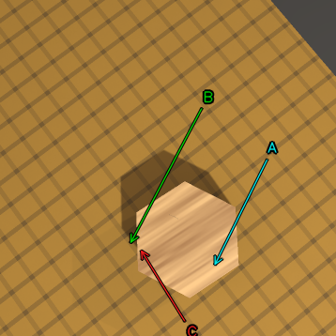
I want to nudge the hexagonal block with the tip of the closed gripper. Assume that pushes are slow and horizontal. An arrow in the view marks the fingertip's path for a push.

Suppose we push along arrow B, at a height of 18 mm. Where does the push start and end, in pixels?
From [201, 108] to [131, 242]

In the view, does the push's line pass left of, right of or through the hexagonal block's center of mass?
Left of it

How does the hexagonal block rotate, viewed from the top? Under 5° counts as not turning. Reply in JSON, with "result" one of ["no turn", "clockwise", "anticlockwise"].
{"result": "anticlockwise"}
